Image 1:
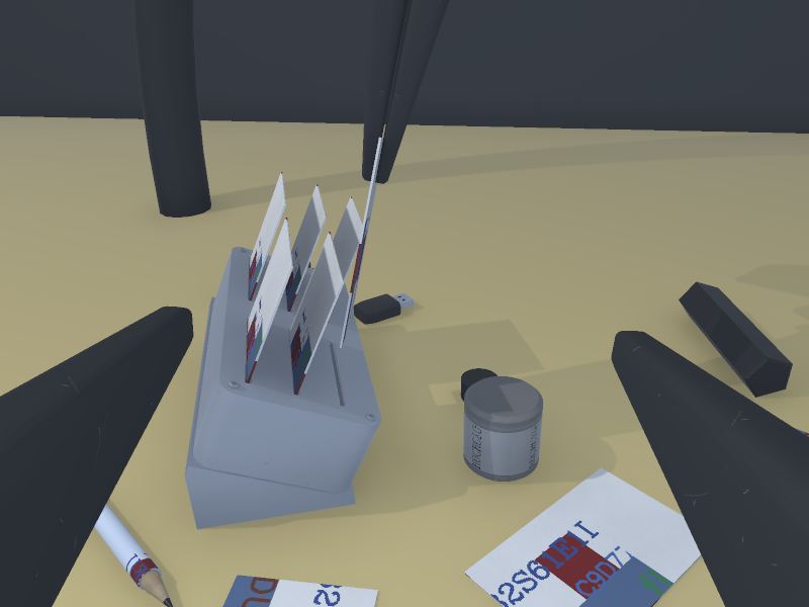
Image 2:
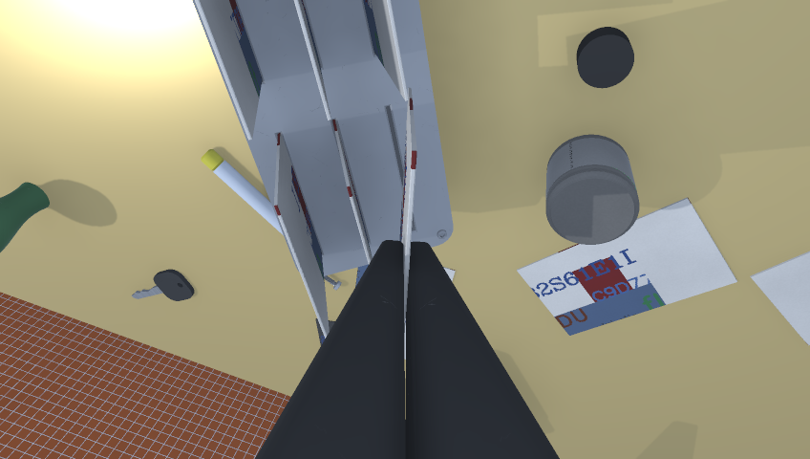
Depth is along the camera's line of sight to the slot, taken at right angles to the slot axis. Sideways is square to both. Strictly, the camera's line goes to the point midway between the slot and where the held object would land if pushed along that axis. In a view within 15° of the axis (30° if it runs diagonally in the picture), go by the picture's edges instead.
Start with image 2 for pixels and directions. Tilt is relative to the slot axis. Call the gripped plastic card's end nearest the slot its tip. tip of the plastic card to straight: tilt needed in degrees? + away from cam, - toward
-13°

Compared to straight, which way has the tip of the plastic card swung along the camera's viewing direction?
Away from the camera

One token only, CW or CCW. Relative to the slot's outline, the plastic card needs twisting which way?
CCW

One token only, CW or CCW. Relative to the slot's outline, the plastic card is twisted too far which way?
CW

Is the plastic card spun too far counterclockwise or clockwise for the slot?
Clockwise

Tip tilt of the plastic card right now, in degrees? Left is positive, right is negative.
-7°

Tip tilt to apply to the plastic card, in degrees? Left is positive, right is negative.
+7°

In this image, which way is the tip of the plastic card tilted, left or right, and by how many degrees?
Right, 7 degrees

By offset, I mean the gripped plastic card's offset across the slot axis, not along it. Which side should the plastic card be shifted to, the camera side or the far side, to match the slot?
The far side, 9.8 mm.

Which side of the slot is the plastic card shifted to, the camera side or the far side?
The camera side, 9.8 mm.
